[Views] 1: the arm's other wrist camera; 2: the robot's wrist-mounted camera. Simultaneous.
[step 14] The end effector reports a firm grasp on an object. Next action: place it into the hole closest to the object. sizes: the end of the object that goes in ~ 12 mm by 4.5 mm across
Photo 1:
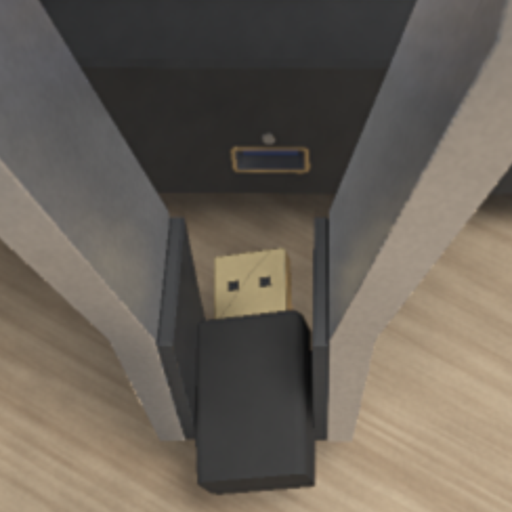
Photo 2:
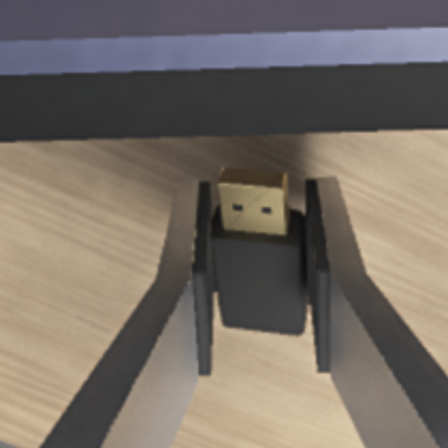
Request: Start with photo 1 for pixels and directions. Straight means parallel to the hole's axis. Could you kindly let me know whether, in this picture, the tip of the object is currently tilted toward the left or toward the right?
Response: The tip is tilted toward the left.

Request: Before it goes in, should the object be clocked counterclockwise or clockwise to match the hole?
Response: clockwise

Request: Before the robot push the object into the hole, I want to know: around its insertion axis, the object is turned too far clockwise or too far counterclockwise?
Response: Too far counterclockwise

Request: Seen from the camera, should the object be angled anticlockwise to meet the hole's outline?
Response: No

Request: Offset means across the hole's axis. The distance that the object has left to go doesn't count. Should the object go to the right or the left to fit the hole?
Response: It should go to the right.

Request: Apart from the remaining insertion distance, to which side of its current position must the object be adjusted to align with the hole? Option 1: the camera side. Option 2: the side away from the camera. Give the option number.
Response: 2

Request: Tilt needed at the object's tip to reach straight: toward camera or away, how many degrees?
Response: Away, 8°

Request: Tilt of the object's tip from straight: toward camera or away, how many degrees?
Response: Toward, 8°

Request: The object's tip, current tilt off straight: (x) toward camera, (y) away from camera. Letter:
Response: x

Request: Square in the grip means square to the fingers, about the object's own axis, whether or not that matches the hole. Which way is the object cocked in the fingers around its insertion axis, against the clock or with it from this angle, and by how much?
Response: Against the clock, 11°
